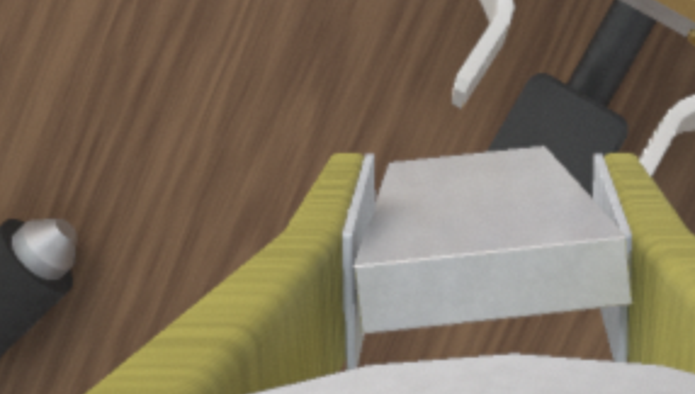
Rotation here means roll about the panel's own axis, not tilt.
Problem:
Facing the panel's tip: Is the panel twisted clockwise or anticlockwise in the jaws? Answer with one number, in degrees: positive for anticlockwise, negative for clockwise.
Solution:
-6

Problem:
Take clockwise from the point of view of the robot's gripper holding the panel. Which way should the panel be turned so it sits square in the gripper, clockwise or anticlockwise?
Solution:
clockwise
